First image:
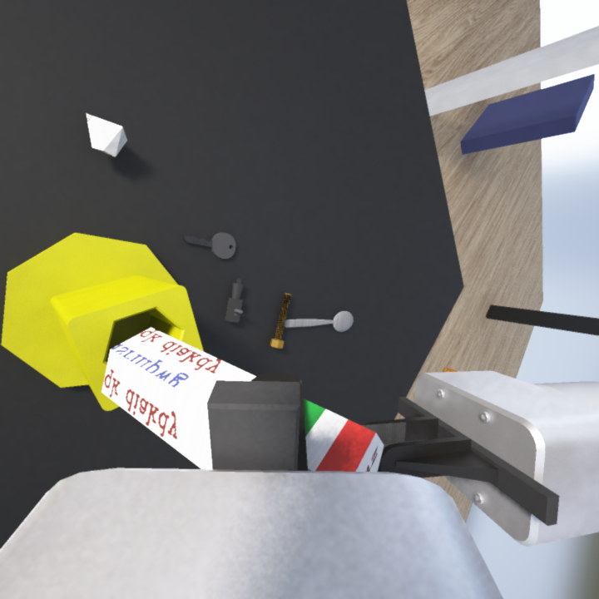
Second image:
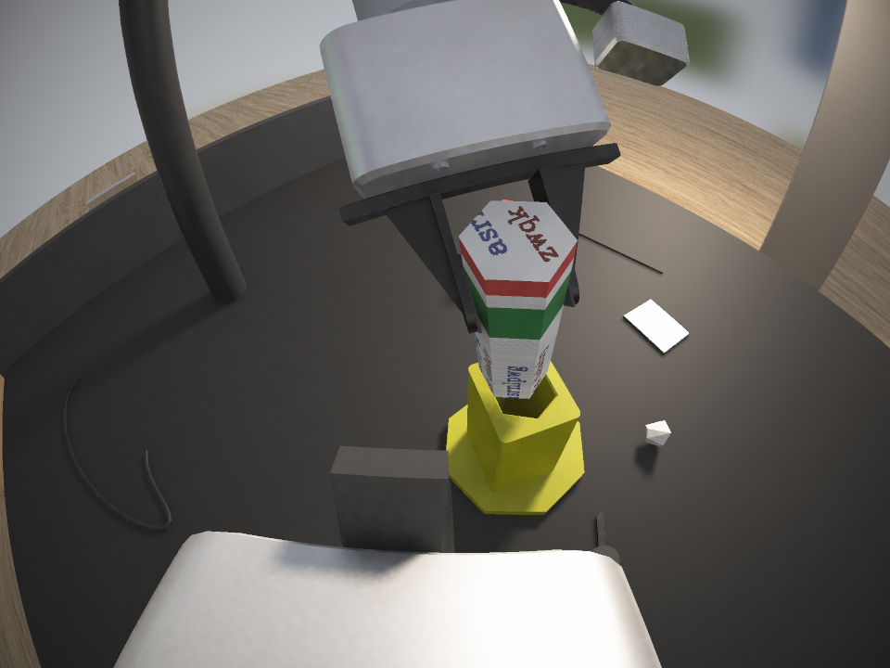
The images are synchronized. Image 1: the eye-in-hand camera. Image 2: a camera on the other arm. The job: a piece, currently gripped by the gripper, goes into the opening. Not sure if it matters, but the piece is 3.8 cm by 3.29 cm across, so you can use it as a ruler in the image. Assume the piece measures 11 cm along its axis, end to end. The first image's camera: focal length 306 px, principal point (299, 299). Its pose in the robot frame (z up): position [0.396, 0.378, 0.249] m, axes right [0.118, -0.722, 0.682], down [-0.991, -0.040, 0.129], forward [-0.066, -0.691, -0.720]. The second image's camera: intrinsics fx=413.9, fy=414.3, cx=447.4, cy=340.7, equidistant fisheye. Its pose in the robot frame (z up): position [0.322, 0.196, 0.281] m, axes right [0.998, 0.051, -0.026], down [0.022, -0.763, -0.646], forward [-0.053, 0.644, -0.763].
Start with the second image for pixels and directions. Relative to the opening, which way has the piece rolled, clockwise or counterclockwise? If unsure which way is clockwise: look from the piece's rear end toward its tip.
Counterclockwise
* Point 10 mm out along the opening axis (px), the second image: (525, 380)
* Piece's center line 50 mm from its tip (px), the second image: (515, 326)
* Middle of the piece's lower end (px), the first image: (142, 366)
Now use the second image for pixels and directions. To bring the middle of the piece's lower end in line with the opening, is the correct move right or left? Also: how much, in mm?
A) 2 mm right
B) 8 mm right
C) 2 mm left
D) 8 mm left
B
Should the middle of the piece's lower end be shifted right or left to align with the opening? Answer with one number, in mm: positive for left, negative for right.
-8
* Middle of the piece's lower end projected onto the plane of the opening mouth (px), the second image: (511, 382)
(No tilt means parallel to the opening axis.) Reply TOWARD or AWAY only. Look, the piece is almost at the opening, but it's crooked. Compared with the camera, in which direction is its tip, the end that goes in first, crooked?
AWAY
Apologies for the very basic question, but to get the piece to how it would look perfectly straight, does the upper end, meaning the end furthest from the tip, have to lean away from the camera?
Yes
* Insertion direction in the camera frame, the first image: [-0.68, -0.13, 0.72]
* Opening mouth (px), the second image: (523, 390)
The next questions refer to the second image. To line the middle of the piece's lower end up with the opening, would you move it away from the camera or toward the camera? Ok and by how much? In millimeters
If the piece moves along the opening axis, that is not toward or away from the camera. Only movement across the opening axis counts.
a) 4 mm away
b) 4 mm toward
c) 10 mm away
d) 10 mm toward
b
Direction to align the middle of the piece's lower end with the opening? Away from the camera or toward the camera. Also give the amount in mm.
Toward, 4 mm
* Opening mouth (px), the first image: (146, 345)
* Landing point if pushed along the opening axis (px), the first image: (134, 359)
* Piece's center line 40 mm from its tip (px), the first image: (198, 399)
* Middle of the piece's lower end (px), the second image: (513, 369)
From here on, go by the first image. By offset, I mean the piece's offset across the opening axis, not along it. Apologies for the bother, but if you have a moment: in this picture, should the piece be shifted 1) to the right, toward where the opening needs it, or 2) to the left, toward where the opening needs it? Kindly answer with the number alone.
1
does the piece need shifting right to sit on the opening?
yes
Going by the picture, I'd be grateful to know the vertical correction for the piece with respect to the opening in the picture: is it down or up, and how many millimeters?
Up, 6 mm
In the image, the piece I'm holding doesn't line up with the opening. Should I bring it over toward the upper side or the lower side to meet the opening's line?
upper
